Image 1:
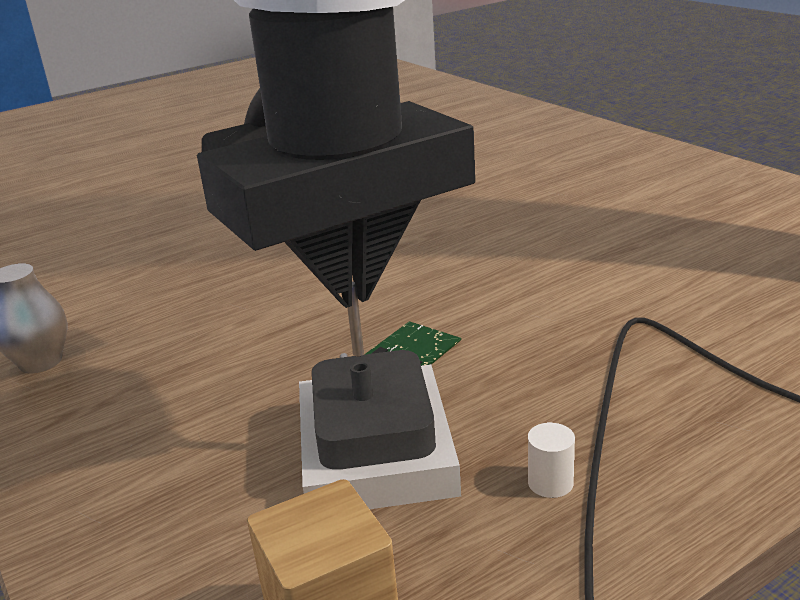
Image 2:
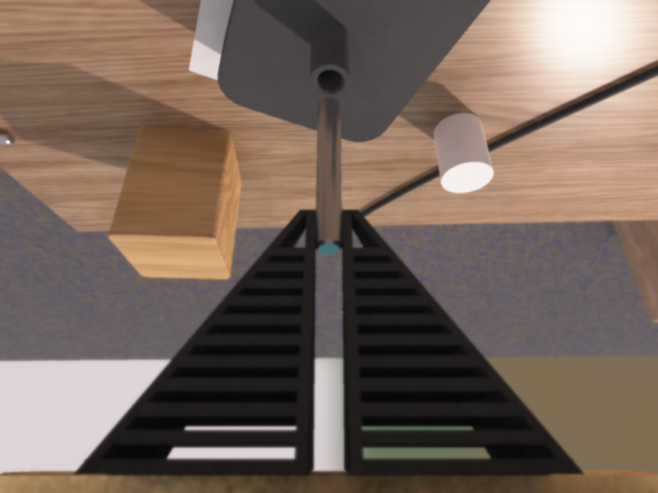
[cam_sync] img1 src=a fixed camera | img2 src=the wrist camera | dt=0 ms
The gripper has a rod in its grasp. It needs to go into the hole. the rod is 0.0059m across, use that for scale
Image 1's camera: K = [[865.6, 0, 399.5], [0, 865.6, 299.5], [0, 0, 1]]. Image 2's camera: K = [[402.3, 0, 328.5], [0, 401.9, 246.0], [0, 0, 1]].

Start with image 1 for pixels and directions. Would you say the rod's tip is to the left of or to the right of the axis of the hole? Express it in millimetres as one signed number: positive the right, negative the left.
0.0
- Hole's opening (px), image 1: x=360, y=366
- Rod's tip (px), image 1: x=358, y=354
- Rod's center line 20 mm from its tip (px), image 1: x=354, y=321
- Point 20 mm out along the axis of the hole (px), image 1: x=356, y=334
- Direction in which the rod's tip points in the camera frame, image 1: [0.07, 0.87, 0.48]
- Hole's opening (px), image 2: x=329, y=82
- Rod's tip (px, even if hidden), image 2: x=329, y=104
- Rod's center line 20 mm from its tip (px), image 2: x=329, y=165
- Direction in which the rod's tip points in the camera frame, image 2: [0.00, -0.89, 0.47]
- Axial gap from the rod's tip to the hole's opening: 7.8 mm
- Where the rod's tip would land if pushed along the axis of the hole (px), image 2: x=329, y=83
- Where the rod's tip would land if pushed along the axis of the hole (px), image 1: x=360, y=366
